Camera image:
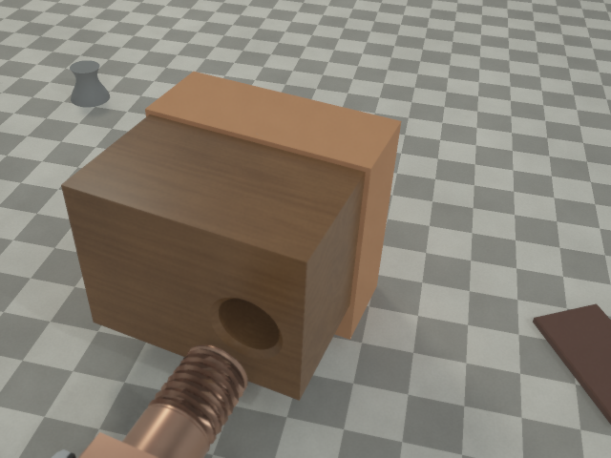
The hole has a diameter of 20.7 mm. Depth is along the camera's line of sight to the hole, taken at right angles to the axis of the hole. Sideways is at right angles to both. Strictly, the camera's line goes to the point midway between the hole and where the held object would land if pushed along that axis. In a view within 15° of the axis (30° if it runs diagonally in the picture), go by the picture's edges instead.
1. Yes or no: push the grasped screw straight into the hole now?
Yes. It's lined up and straight, so push it straight in.
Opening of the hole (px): [245, 329]
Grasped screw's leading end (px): [218, 368]
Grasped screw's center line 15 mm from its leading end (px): [191, 408]
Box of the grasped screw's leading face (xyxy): [190, 344, 246, 390]
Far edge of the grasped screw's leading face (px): [209, 382]
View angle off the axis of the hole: 54 degrees
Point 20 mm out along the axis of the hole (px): [212, 377]
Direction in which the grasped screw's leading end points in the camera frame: [0.39, -0.57, 0.72]
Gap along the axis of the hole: 16.7 mm
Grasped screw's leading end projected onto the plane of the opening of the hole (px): [245, 328]
